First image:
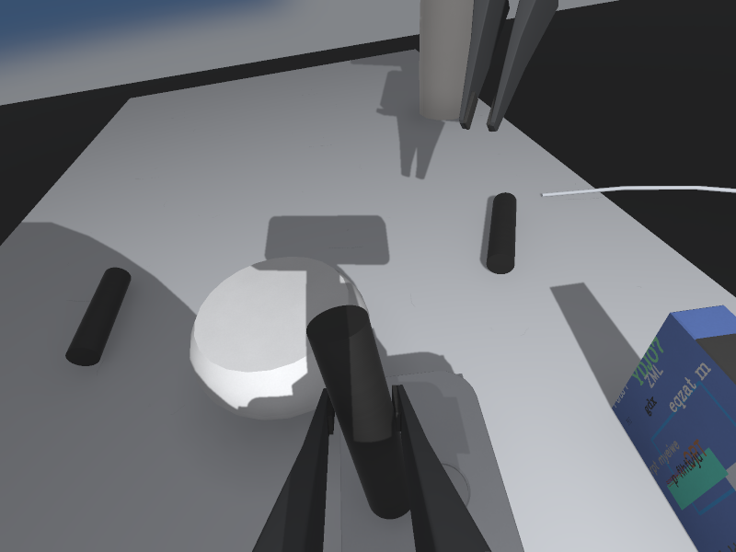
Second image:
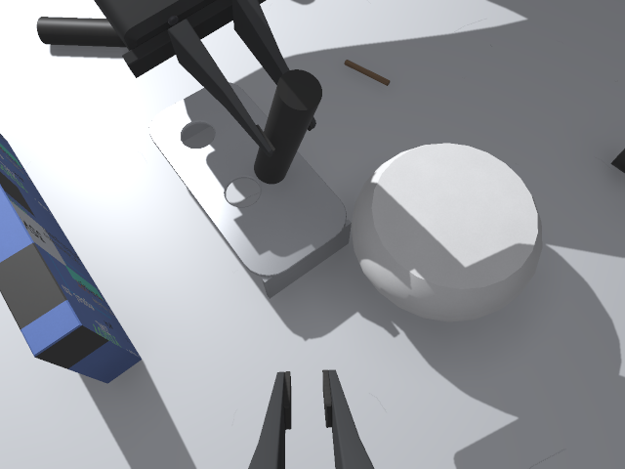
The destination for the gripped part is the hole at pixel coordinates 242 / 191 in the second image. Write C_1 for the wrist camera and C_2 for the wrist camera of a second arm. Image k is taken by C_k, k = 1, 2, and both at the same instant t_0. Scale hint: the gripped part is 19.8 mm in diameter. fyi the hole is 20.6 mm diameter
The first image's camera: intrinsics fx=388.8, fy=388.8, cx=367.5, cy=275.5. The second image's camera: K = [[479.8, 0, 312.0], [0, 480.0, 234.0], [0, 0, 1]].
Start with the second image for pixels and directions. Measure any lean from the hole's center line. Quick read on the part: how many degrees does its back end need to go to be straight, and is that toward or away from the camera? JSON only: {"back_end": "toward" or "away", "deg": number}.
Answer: {"back_end": "away", "deg": 12}
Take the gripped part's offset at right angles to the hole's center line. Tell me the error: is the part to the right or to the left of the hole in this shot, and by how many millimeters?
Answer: To the right, 18.8 millimeters
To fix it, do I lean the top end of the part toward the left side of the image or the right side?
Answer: Left side
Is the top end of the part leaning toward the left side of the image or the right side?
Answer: Right side
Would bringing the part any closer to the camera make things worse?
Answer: No
